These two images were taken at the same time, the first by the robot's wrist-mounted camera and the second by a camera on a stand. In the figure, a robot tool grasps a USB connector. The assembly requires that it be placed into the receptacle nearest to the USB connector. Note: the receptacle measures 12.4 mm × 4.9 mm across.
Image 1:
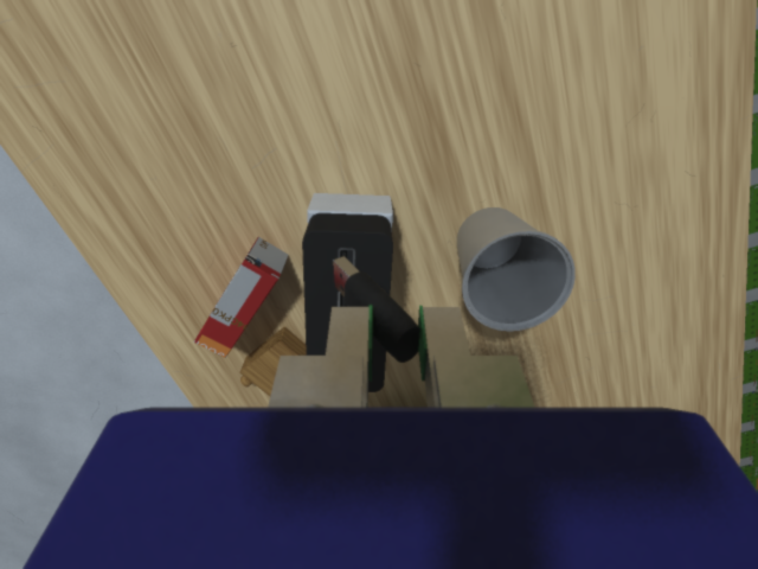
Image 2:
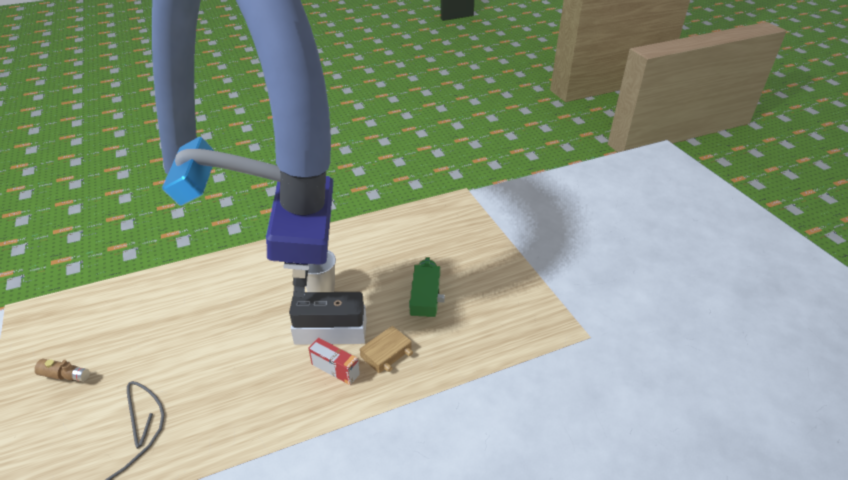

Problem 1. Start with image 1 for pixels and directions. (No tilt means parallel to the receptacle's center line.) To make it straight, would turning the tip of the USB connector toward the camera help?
No
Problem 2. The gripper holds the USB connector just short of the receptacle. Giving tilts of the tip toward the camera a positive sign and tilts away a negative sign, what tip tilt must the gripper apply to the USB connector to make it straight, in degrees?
-6°
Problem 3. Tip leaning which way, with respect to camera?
Toward the camera.
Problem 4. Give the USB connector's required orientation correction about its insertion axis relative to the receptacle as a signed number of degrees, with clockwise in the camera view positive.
5°
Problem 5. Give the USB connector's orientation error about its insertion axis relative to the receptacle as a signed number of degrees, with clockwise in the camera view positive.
-5°
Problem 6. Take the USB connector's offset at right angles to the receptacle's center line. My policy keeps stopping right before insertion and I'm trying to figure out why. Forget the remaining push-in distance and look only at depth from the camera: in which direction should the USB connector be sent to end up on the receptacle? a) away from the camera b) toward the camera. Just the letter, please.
a
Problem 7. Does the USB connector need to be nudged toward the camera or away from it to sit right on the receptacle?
Away from it
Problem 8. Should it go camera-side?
No.
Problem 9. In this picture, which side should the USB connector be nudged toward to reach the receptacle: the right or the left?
It should be nudged toward the right.
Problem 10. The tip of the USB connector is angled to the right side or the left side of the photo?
It is angled to the left side.
